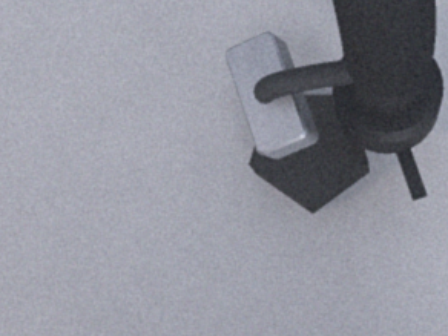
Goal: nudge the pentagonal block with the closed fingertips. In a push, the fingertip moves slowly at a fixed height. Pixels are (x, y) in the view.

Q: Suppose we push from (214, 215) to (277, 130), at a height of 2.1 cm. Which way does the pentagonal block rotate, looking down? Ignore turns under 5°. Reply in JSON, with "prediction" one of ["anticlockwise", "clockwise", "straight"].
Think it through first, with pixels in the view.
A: In the view, it goes mostly up.
The center of mass is at (310, 149).
The push's line passes left of the center of mass.
Pushing up, left of the center of mass, turns it clockwise.
Answer: {"prediction": "clockwise"}
